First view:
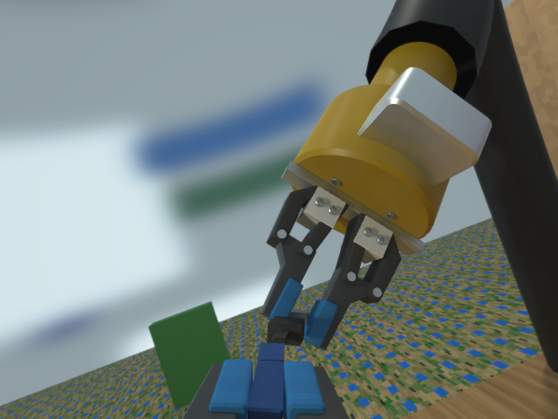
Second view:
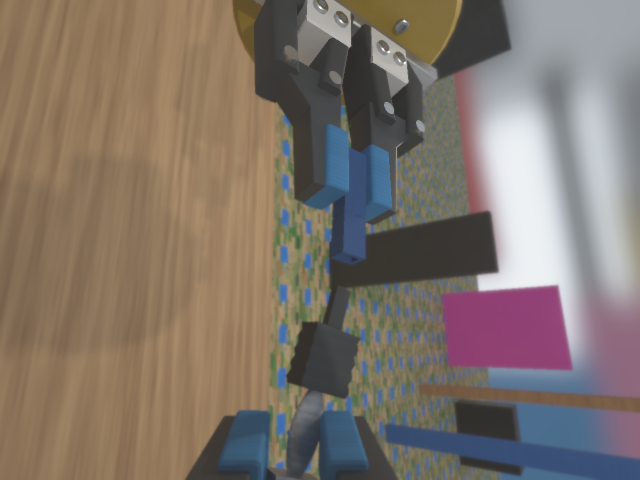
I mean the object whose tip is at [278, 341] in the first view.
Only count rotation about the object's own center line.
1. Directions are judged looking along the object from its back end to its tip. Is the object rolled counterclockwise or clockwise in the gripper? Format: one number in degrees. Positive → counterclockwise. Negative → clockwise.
-29
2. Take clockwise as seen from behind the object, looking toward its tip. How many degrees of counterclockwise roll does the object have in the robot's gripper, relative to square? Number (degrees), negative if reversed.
-29
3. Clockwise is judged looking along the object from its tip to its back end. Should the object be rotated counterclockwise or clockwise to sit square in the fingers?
clockwise
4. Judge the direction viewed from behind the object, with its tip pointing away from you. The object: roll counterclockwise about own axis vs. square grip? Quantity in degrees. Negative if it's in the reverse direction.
-29
